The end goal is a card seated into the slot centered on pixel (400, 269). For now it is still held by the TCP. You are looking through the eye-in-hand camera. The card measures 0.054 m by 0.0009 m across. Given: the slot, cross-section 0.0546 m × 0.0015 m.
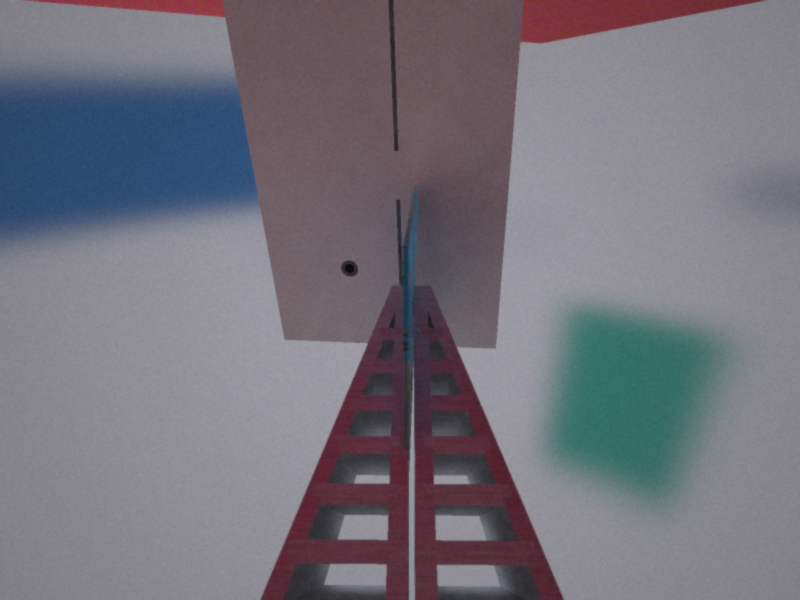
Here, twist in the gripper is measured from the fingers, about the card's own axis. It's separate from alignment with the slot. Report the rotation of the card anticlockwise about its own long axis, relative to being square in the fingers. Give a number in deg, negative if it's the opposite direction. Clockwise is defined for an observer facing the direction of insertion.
0
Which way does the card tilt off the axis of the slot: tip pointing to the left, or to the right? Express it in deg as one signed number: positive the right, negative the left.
-4
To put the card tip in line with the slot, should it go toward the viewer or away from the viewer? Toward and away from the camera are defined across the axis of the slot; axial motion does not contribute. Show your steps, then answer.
Tip at (415, 258), slot at (400, 269)
Gap along the axis ≈ 1.6 mm
Pushed straight in, it lands at (415, 257)
Its miss has a component of 16.8 px toward the viewer
Scale that way ≈ 2.4 px/mm
Offset = 16.8 / 2.4 = 7.0 mm
So: away
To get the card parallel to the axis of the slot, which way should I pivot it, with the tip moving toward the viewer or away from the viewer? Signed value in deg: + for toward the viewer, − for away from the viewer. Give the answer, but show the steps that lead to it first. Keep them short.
If it were straight, the card would be seen about 20° from end-on
It's seen about 16° from end-on
Its tail end leans 20 - 16 = 4° toward the viewer, so its tip points away from the viewer
So: 4
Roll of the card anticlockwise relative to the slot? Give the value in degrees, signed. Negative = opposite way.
-1
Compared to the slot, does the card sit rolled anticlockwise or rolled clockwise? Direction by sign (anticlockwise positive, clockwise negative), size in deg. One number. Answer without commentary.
-1
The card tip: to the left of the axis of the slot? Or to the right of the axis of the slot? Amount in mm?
right, 3.9 mm
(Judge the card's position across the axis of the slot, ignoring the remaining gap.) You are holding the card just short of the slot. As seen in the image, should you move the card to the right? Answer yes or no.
No
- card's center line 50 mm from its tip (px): (411, 311)
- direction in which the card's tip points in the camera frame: [0.04, -0.38, 0.92]
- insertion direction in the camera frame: [0.13, -0.43, 0.90]
